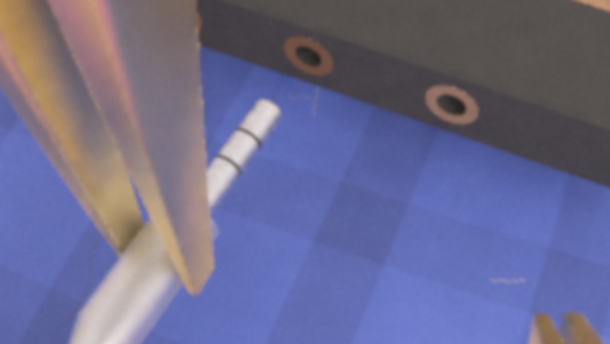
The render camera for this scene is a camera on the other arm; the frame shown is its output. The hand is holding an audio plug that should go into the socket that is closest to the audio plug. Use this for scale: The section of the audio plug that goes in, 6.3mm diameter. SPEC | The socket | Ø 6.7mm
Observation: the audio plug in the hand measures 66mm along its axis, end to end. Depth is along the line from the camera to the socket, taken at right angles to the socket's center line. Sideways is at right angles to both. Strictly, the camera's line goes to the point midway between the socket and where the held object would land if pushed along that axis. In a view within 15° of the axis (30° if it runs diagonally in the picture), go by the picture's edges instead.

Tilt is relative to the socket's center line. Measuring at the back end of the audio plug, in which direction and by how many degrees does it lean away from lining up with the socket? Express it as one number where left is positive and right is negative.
+5°
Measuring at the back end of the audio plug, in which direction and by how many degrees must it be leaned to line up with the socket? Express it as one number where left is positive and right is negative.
-5°
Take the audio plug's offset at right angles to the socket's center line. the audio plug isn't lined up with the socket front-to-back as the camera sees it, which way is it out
forward, toward the camera
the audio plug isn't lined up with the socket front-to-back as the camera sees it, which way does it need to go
back, away from the camera
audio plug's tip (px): (271, 107)
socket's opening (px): (308, 56)
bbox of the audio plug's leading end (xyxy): [262, 100, 280, 114]
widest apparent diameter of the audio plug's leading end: 21 px
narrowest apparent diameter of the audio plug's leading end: 10 px
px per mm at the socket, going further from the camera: 2.5
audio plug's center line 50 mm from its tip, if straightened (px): (151, 306)
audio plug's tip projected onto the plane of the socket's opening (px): (308, 47)
